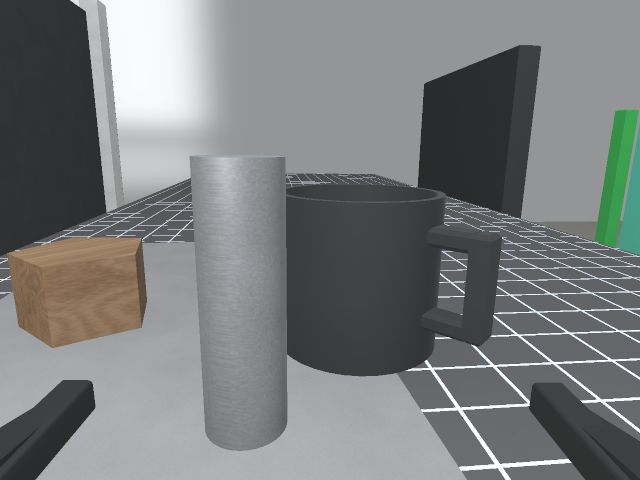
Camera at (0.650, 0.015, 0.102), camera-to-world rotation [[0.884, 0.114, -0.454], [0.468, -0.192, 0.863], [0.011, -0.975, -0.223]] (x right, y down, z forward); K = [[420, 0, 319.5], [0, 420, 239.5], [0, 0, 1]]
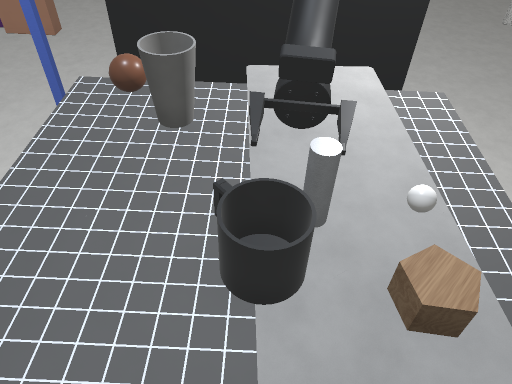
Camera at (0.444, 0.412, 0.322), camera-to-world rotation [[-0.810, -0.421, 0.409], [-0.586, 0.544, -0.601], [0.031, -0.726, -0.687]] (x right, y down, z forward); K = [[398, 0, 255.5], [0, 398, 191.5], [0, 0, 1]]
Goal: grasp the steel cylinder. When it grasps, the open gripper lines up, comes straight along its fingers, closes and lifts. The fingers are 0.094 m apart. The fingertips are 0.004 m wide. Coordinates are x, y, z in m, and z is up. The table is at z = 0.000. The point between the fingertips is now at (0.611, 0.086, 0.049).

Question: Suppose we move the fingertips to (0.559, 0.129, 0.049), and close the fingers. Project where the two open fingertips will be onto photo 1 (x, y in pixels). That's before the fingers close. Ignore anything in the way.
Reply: (112, 292) and (373, 294)

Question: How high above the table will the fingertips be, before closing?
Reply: 0.049 m

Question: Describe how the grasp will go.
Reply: It's held firmly, and lifts cleanly.

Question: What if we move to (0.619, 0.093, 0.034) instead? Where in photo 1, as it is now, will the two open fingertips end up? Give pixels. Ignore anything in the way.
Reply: (154, 447) and (561, 448)

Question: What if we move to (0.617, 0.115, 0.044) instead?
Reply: (209, 362) and (552, 364)
